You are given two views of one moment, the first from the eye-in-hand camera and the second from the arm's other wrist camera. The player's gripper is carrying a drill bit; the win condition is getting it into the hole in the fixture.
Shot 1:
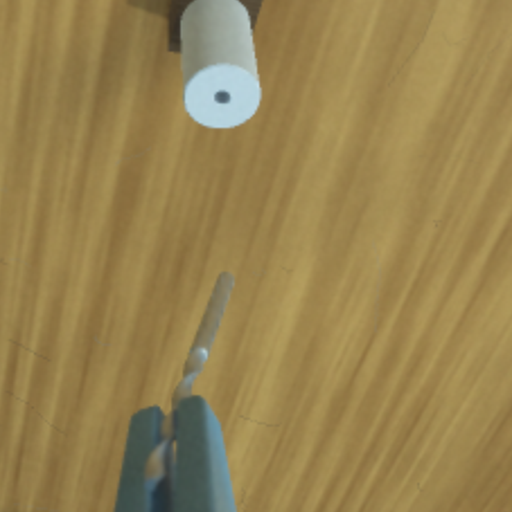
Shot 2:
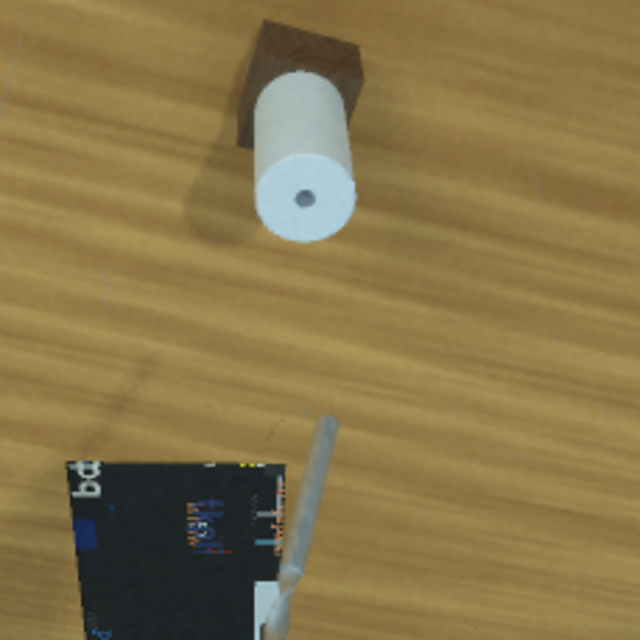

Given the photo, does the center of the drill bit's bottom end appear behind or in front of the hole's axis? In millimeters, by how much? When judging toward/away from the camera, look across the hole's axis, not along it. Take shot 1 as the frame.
1.2 mm behind

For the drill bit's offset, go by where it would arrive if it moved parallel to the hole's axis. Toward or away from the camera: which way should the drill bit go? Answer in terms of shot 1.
Toward the camera

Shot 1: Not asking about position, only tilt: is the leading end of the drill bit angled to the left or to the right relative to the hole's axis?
right

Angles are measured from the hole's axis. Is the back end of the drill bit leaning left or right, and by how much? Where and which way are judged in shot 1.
Left, 13°

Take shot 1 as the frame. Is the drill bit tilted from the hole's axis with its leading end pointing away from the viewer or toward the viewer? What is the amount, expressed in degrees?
14 degrees away

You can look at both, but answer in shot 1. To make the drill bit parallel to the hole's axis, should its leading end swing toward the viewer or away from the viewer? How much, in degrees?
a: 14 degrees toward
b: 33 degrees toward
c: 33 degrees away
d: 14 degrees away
a
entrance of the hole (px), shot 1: (221, 98)
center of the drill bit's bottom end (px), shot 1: (226, 278)
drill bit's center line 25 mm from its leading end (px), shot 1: (196, 361)
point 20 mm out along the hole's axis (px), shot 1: (226, 152)
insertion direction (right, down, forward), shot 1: [0.01, -0.62, 0.79]
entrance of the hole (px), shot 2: (305, 200)
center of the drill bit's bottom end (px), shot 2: (328, 420)
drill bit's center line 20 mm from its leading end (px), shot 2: (296, 548)
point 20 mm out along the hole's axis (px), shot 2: (310, 265)
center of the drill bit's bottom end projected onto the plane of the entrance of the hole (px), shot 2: (312, 210)
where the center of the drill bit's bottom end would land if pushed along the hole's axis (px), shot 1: (212, 103)
